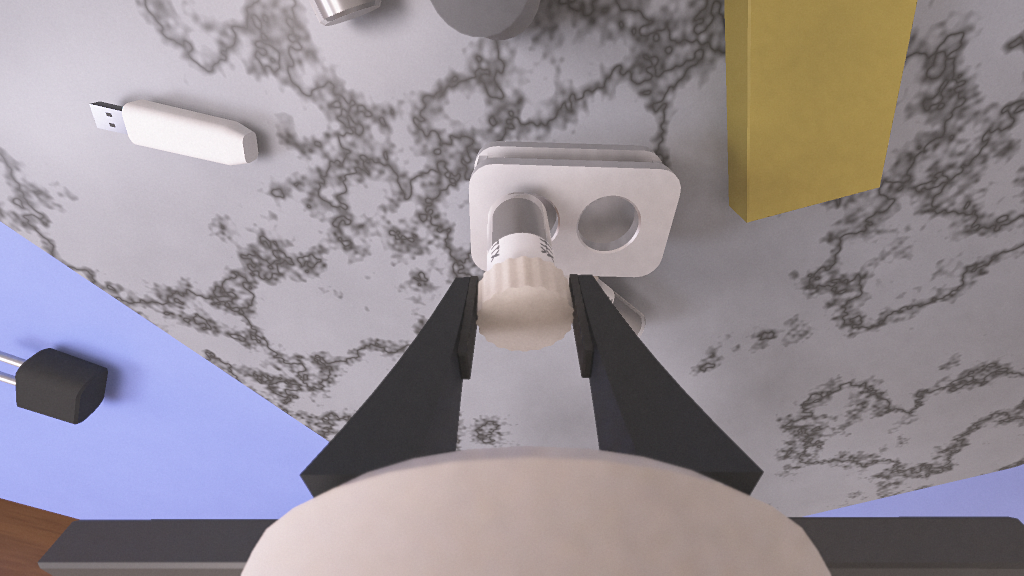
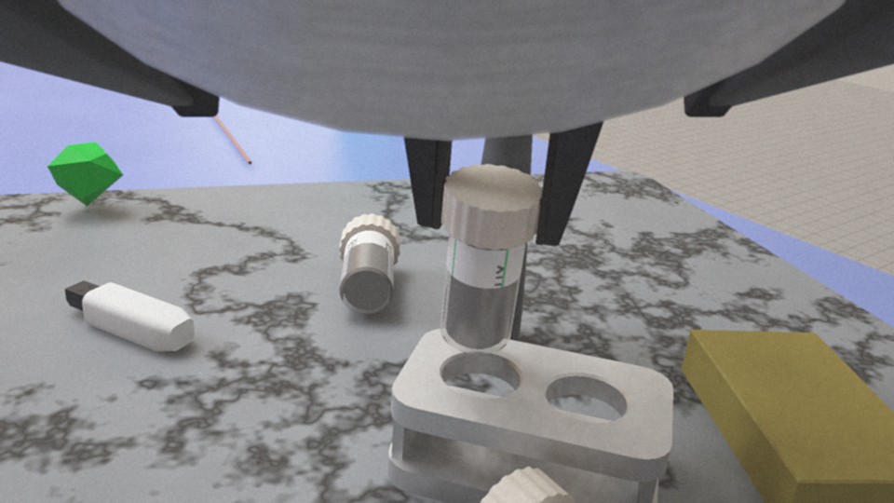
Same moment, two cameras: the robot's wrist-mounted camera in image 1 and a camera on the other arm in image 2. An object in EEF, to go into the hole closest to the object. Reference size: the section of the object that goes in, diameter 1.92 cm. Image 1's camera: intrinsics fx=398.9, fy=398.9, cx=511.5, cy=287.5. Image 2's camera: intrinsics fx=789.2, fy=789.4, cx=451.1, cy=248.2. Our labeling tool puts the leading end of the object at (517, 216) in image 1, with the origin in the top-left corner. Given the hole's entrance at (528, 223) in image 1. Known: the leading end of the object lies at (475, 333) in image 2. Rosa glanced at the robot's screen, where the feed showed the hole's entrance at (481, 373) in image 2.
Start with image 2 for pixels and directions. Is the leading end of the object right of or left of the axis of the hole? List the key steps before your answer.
Leading end at (475, 333), hole at (481, 373)
Gap along the axis ≈ 8.1 mm
Pushed straight in, it lands at (472, 359)
Its miss has a component of 10.3 px left
Scale that way ≈ 3.67 px/mm
Offset = 10.3 / 3.67 = 2.8 mm
So: Left
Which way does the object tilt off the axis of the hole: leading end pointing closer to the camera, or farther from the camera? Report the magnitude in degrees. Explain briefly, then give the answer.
Leading end at (475, 333)
30 mm back along its center line: (487, 241)
If it were straight, that would be at (485, 232)
The difference has a component of 6.8 px closer to the camera
At about 1.53 px/mm, that's 6.8 / 1.53 = 4.4 mm
Its rear end leans asin(4.4 / 30) = 8° that way, so its leading end points farther from the camera
So: Farther, 8 degrees
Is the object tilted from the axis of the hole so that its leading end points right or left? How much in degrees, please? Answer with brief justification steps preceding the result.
Leading end at (475, 333)
30 mm back along its center line: (487, 241)
If it were straight, that would be at (485, 232)
The difference has a component of 2.7 px right
At about 3.93 px/mm, that's 2.7 / 3.93 = 0.7 mm
Its rear end leans asin(0.7 / 30) = 1° that way, so its leading end points left
So: Left, 1 degree
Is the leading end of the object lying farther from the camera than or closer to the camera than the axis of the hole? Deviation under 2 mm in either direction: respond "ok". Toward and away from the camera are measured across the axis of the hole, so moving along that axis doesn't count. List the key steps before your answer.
Image 2: leading end at (475, 333), hole at (481, 373)
Image 1: leading end at (517, 216), hole at (528, 223)
Let g be the gap along the axis, d the offset away from image 2's camera, and s the offset to the right in image 2
s ≈ -2.8 mm
In image 2 it looks 10.5 mm out along the axis: 0.84 g + 0.54 d = 10.5
In image 1 it looks -2.3 mm out along the axis: 0.44 g - 0.89 d - 0.08 s = -2.3
Solving: g = 8.1 mm, d = 6.8 mm
So: Farther
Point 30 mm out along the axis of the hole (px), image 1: (530, 269)
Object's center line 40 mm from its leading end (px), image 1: (524, 305)
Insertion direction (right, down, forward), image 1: [0.01, -0.58, 0.82]
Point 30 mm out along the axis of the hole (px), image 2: (492, 273)
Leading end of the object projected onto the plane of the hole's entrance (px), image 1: (517, 206)
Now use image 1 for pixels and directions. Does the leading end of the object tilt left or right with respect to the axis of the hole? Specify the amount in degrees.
Left, 2 degrees
